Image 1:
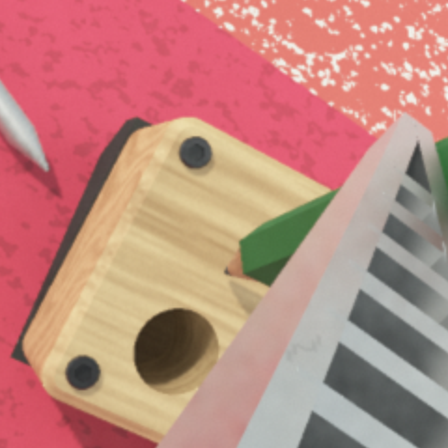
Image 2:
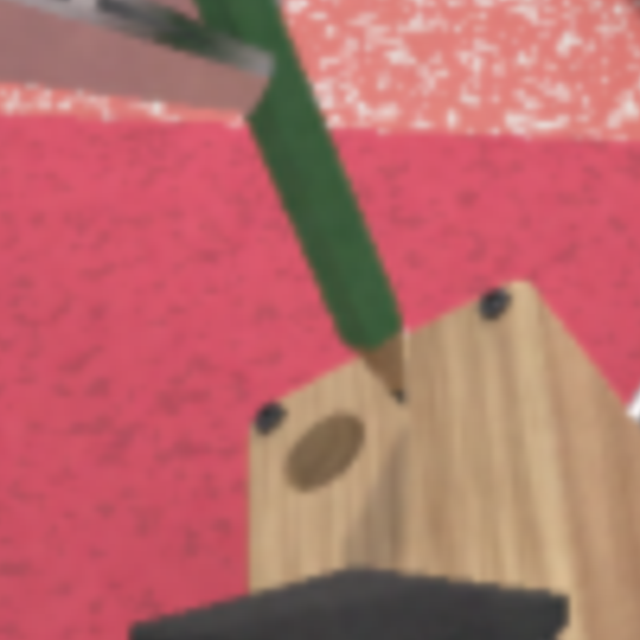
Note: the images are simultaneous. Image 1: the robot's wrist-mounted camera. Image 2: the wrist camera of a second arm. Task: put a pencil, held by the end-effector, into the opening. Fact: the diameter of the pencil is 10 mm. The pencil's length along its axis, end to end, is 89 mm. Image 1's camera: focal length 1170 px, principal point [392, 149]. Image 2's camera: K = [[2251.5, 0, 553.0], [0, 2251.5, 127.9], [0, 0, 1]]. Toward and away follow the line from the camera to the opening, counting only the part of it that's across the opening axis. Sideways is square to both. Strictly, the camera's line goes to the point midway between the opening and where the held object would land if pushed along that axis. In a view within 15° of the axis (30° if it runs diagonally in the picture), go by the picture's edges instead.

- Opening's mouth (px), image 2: [323, 451]
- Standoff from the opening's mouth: 2 mm
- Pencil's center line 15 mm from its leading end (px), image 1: [264, 256]
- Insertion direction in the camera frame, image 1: [-0.37, 0.03, 0.93]
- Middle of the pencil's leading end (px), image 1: [226, 272]
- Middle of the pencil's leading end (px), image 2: [404, 403]

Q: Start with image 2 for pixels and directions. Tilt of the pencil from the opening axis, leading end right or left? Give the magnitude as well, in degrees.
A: 13° left

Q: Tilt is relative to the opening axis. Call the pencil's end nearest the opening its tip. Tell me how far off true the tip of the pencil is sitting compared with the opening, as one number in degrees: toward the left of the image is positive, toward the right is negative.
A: 13°
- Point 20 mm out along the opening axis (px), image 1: [203, 369]
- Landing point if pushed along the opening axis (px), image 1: [223, 271]

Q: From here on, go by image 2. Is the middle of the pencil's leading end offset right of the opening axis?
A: Yes

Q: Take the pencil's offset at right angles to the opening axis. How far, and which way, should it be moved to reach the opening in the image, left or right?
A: 13 mm left

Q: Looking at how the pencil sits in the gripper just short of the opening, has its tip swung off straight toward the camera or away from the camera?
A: Its tip has swung 9° away from the camera.

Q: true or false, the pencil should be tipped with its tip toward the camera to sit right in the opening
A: true
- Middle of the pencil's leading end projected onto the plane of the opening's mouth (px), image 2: [412, 412]
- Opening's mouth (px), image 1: [176, 351]
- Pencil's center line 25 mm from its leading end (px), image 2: [351, 278]
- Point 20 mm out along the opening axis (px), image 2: [244, 365]

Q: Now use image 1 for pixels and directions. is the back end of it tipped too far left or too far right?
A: right

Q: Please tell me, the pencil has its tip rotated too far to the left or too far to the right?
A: Too far to the left.
